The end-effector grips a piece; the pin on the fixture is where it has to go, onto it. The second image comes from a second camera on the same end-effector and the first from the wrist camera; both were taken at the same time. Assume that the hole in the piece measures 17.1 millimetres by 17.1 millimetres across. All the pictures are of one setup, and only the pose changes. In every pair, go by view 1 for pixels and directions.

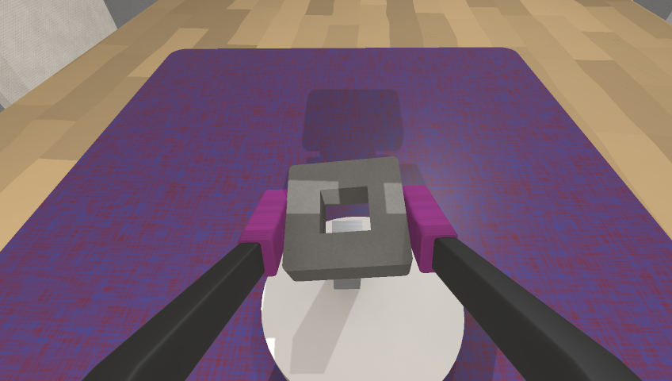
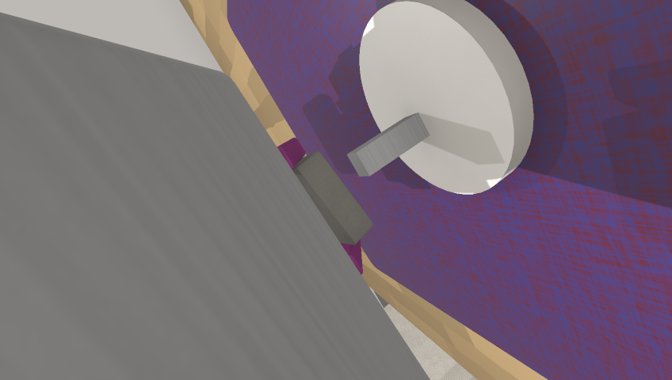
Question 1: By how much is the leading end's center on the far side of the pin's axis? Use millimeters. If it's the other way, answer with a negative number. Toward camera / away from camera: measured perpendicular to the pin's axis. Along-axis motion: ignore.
-14.7
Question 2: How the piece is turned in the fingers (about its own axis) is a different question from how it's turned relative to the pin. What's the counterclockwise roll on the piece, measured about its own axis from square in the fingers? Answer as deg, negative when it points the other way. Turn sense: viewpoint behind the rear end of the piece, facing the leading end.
0.3
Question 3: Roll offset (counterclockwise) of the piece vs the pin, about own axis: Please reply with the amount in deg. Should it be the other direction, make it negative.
0.0
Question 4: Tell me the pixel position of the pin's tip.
[347, 232]

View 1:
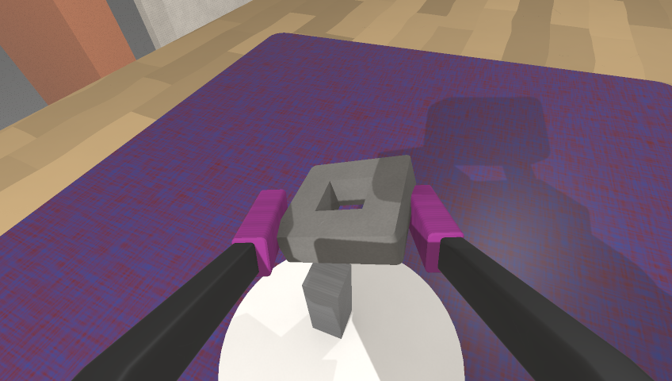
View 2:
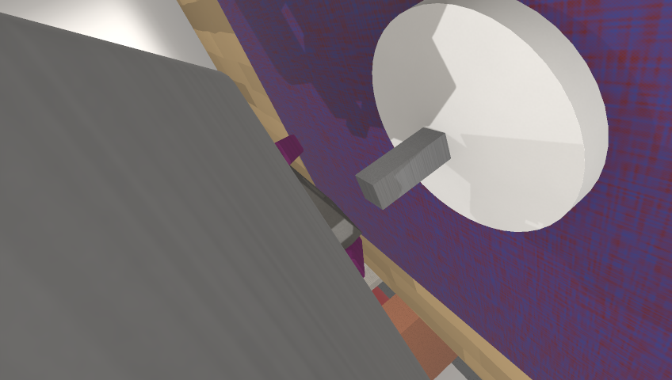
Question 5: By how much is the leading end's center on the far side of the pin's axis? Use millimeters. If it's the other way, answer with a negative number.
12.4
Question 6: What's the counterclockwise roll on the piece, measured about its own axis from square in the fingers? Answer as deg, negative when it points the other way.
-17.1
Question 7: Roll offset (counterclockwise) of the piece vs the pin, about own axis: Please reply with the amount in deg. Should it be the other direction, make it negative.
6.2
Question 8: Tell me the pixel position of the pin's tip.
[327, 274]

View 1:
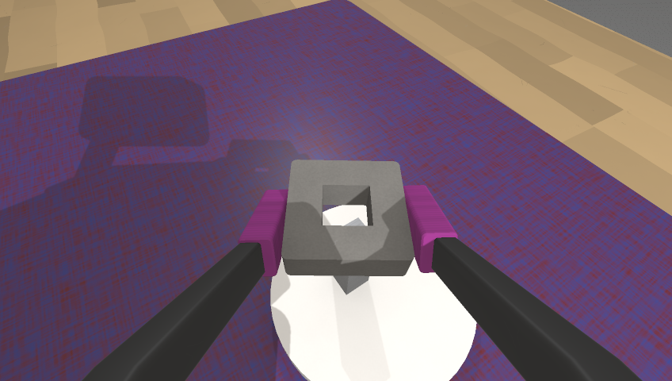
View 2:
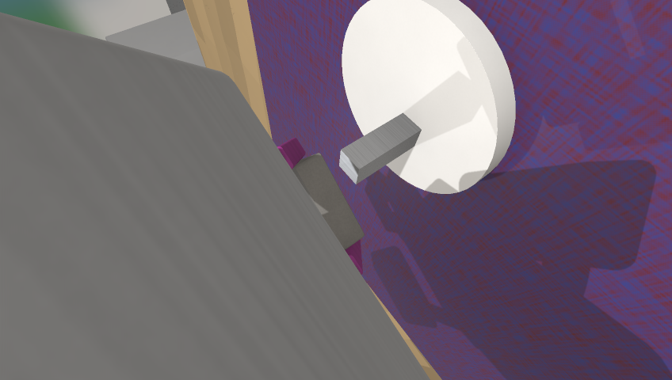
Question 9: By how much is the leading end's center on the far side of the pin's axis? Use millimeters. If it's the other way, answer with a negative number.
-6.0
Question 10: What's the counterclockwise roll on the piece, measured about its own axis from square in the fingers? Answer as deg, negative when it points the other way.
-0.2
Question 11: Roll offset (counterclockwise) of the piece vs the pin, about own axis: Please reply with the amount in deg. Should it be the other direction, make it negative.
-33.6
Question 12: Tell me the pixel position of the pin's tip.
[354, 236]

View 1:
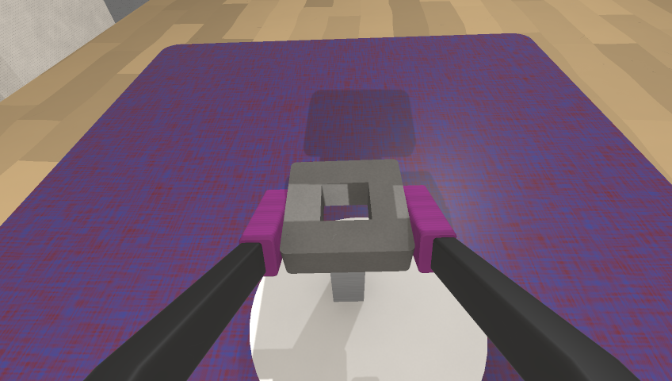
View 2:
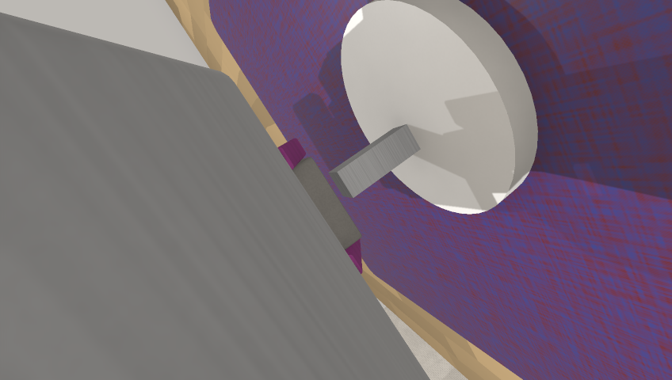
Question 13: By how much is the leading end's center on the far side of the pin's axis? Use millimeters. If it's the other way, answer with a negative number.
0.0
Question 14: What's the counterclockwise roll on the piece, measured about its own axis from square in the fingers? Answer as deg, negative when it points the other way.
0.0
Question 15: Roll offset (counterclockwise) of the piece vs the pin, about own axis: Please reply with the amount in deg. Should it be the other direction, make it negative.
0.0
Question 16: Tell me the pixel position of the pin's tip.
[346, 237]

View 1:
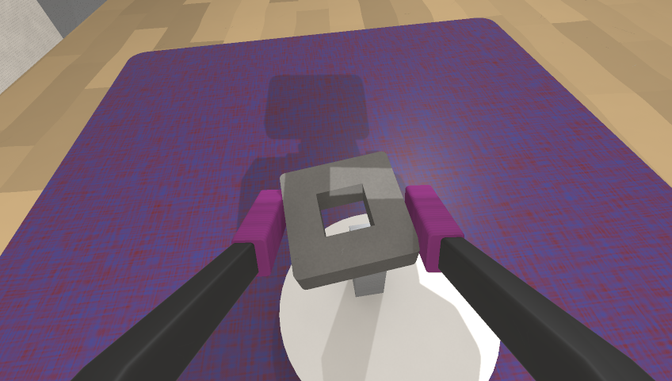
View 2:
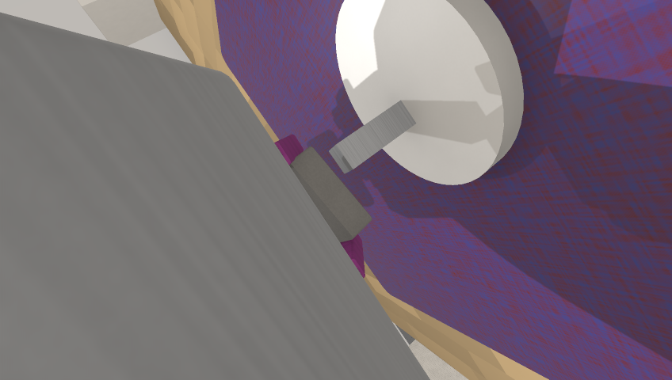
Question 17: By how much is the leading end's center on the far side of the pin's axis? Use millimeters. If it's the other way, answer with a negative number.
-4.5
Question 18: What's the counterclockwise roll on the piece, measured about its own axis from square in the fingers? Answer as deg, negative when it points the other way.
11.2
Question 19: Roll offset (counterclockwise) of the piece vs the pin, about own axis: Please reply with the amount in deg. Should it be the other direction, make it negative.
3.3
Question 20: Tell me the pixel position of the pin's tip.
[368, 237]
